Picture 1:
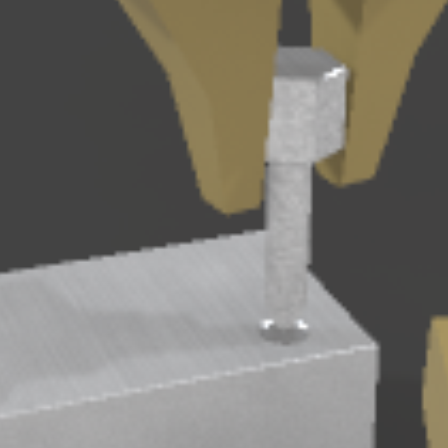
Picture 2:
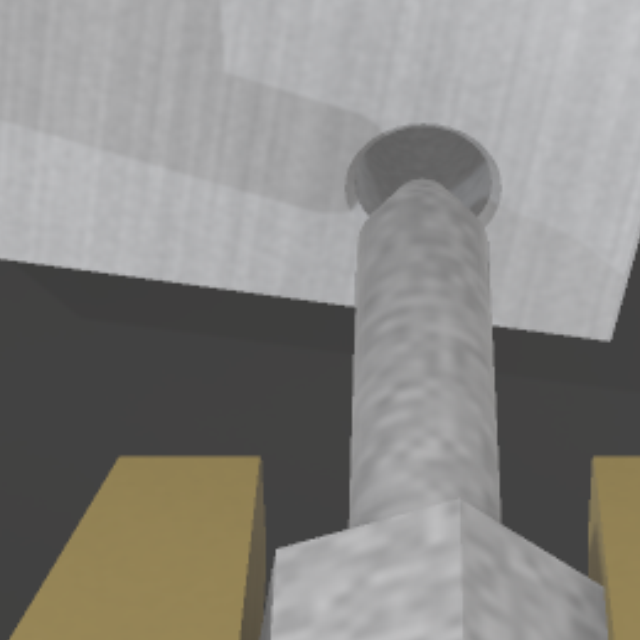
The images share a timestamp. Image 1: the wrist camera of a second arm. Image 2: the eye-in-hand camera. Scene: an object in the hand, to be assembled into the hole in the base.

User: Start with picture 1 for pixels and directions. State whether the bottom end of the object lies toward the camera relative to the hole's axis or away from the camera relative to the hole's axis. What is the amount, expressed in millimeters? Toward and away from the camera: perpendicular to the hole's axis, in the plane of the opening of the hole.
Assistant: 0.0 mm
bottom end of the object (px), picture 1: [284, 324]
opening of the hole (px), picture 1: [284, 331]
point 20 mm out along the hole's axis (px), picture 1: [287, 230]
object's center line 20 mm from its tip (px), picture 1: [287, 223]
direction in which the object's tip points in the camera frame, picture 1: [0.00, 0.92, 0.40]
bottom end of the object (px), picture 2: [422, 201]
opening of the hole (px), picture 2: [423, 189]
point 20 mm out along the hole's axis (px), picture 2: [423, 406]
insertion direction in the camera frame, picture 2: [0.00, -0.59, 0.81]
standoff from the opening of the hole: 1.3 mm
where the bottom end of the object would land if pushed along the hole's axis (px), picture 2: [422, 189]
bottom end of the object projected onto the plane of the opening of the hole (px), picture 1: [284, 331]
